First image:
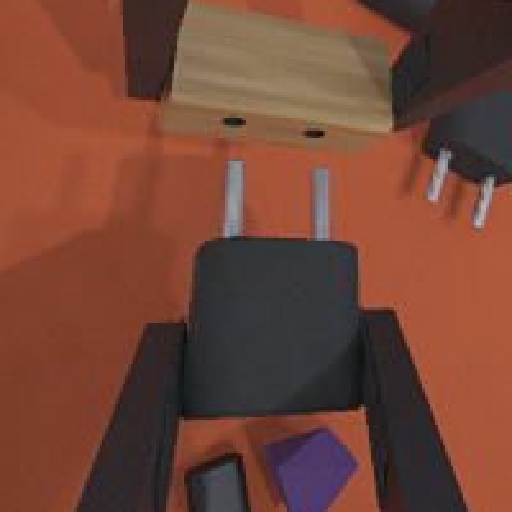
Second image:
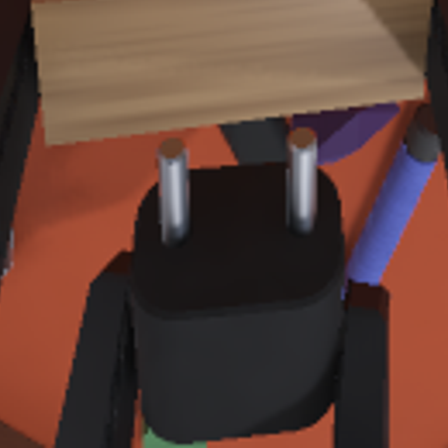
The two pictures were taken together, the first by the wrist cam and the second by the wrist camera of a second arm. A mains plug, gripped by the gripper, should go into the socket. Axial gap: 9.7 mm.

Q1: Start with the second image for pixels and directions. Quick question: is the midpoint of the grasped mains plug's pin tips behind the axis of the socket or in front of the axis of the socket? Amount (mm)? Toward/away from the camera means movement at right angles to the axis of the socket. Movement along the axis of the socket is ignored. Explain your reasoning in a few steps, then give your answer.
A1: The second image: tip at (237, 143), socket at (231, 82)
The first image: tip at (279, 165), socket at (275, 128)
Let g be the gap along the axis, d the offset away from the second image's camera, and s the offset to the right in the second image
s ≈ 0.8 mm
In the second image it looks 7.9 mm out along the axis: 0.67 g - 0.74 d = 7.9
In the first image it looks 8.2 mm out along the axis: 0.92 g + 0.39 d + 0.09 s = 8.2
Solving: g = 9.7 mm, d = -1.9 mm
Answer: In front, 1.9 mm

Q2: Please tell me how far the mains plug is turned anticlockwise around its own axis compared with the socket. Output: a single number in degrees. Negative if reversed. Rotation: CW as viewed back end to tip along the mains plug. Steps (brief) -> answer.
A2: Across its tip, its midline runs from (157, 149) to (316, 136)
Matched to the socket, that would run from (156, 154) to (315, 132)
So it's rolled about 4° anticlockwise
Answer: +4

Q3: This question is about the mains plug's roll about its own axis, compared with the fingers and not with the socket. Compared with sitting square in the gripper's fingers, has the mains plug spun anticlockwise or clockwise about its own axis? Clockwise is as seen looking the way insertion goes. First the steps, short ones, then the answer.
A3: Across its tip, its midline runs from (157, 149) to (316, 136)
Square in the fingers, that would run from (161, 132) to (315, 153)
So it's rolled about 14° clockwise
Answer: Clockwise

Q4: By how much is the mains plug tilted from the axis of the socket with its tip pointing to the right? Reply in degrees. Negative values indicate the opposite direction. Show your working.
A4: Tip at (237, 143)
30 mm back along its center line: (239, 280)
If it were straight, that would be at (237, 281)
The difference has a component of 2.2 px to the right
At about 6.38 px/mm, that's 2.2 / 6.38 = 0.3 mm
Its back end leans asin(0.3 / 30) = 1° that way, so its tip points to the left
Answer: -1

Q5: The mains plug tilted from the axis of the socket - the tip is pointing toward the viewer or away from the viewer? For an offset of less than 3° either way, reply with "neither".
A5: neither

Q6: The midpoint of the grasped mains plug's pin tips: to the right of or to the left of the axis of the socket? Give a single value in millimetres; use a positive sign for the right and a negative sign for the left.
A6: +0.8
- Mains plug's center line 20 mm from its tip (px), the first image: (276, 257)
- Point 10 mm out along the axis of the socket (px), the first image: (273, 169)
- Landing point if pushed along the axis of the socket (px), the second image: (237, 93)
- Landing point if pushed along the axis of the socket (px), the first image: (280, 125)

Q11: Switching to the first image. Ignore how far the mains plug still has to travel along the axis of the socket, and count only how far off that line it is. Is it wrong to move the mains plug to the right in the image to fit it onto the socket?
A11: Yes

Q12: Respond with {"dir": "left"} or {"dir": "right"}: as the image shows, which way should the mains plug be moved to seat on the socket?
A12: {"dir": "left"}
